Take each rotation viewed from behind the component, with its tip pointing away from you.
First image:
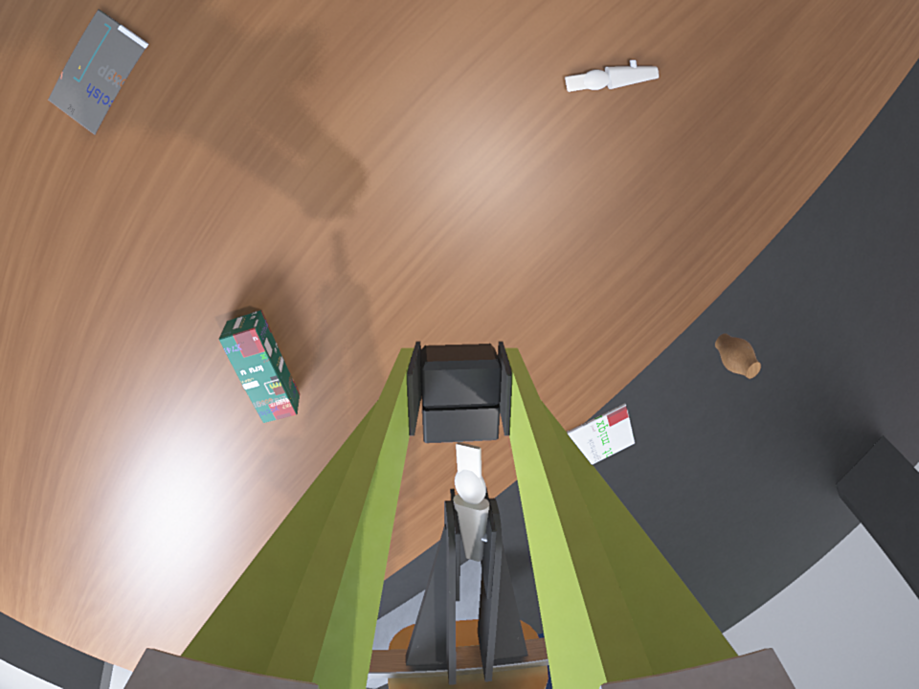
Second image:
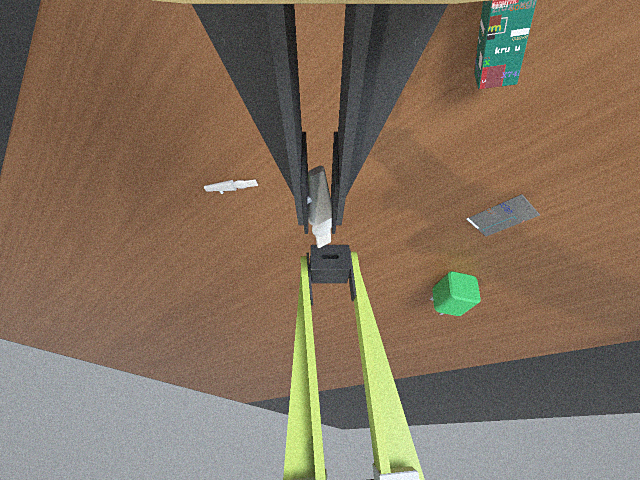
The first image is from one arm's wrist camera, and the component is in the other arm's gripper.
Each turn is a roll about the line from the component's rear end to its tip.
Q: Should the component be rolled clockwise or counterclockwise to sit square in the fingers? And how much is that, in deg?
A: Clockwise, 28.9°

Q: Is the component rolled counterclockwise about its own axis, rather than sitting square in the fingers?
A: Yes
